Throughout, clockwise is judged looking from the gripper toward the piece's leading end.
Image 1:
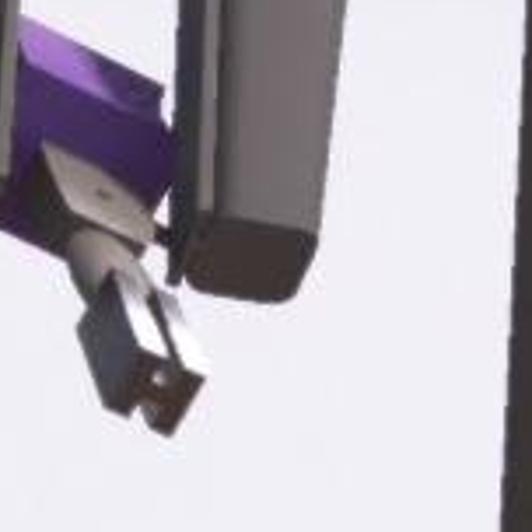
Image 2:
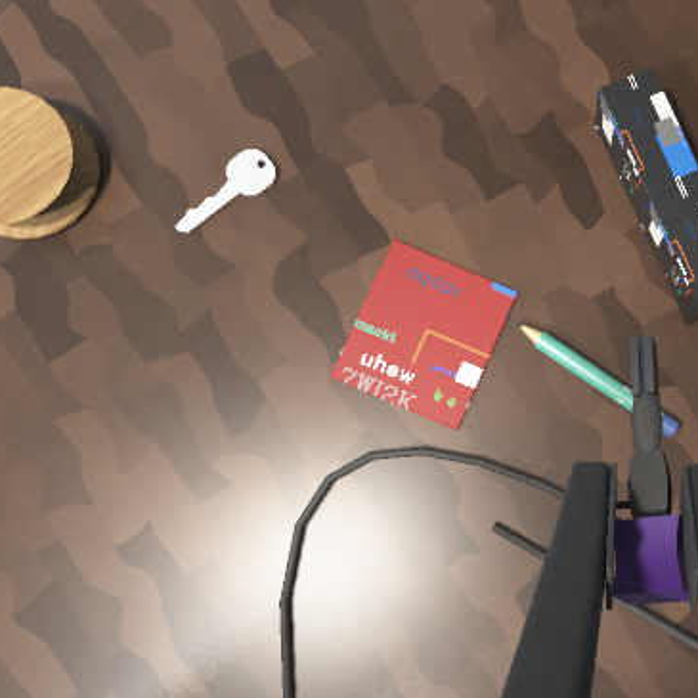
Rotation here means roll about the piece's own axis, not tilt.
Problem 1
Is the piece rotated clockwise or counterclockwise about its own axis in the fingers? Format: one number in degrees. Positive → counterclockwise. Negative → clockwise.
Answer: +17

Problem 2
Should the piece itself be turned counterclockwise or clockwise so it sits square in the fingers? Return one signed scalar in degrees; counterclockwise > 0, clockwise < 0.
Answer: -17
